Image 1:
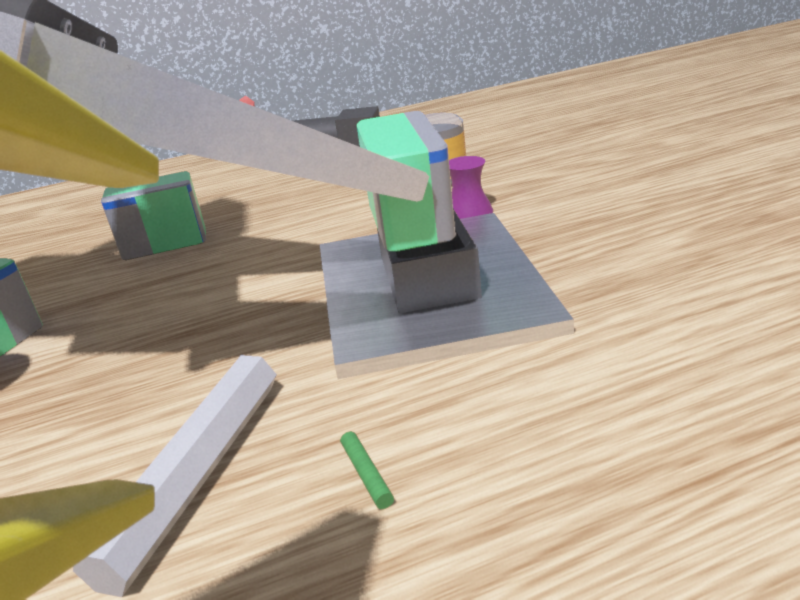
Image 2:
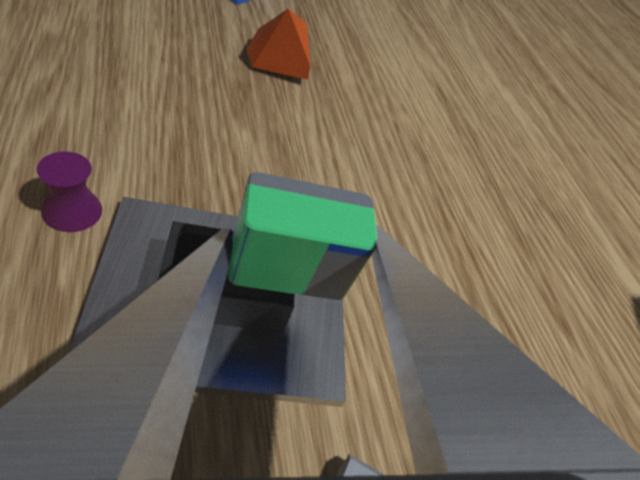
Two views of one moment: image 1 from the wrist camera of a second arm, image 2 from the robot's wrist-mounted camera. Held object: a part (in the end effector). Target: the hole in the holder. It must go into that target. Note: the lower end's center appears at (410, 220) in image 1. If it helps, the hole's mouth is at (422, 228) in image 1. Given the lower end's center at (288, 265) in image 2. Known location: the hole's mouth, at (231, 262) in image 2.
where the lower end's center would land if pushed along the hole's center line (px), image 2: (281, 284)
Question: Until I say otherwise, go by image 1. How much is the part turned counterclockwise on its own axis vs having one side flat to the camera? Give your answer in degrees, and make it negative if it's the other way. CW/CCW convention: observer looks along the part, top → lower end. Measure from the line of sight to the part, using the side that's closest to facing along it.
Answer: 8
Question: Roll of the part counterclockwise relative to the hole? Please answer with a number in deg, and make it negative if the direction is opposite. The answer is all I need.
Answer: 1
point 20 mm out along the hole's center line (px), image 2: (238, 229)
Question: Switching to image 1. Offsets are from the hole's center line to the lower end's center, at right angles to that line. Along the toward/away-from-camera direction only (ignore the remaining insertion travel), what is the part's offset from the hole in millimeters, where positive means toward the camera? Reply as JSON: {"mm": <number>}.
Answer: {"mm": 20}
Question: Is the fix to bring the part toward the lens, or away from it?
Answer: Away from the lens, 20 mm.
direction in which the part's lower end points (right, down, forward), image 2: [-0.29, 0.60, 0.75]
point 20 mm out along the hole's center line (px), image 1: (416, 179)
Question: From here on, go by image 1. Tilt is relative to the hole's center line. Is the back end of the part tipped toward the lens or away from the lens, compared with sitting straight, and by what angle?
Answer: Toward the lens, 2°
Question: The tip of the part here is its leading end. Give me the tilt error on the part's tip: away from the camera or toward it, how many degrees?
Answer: Away from the camera, 2°
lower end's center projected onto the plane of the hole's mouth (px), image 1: (414, 252)
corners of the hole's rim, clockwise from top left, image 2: (179, 227), (289, 245), (286, 298), (167, 281)
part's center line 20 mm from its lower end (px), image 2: (303, 231)
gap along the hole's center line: 1.2 cm
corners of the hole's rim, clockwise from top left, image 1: (383, 213), (442, 203), (466, 245), (399, 257)
